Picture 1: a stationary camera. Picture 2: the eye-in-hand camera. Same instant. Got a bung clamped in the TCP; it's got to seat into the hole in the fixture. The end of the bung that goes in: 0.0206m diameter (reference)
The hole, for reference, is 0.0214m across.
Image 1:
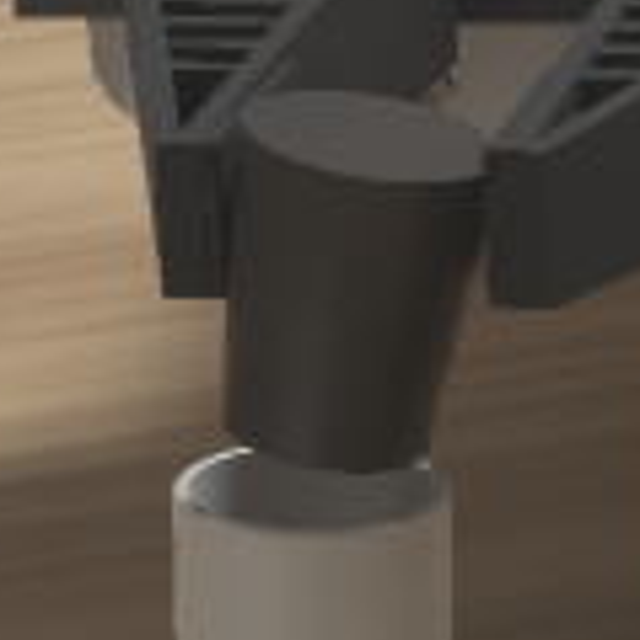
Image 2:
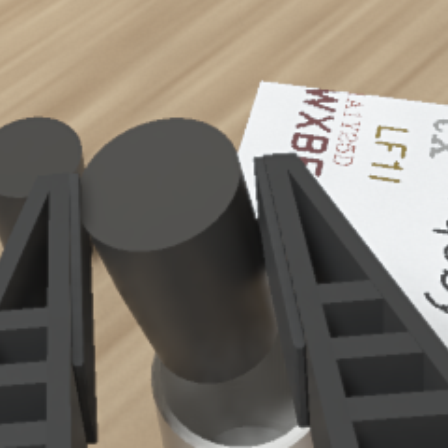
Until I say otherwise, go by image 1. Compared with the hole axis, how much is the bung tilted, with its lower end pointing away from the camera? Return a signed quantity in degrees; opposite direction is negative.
3

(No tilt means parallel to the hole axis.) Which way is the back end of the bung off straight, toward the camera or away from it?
Toward the camera, by 3°.

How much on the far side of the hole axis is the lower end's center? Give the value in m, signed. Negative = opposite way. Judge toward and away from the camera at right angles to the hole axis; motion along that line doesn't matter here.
-0.0034

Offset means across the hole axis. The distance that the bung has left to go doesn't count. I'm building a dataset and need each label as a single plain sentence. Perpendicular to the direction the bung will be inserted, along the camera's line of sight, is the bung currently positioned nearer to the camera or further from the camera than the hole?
It is positioned nearer to the camera.

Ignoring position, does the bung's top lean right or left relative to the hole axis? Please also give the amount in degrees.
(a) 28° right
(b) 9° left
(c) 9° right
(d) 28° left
c

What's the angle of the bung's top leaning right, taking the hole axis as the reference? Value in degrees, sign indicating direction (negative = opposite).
9

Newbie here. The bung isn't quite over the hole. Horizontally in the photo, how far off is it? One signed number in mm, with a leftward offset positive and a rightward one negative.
-1.2 mm

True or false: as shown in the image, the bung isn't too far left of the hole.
True

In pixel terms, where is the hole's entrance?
(311, 486)

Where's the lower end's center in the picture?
(324, 430)

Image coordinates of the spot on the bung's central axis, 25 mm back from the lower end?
(366, 160)

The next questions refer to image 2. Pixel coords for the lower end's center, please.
(214, 323)

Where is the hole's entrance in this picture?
(237, 371)

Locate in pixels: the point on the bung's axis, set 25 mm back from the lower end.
(161, 192)

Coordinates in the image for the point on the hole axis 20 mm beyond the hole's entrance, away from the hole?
(222, 268)

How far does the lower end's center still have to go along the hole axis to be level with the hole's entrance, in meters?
0.0063 m

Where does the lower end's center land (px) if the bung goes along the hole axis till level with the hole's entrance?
(219, 354)

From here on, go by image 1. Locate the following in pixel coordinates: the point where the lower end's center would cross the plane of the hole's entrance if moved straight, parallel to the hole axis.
(326, 499)
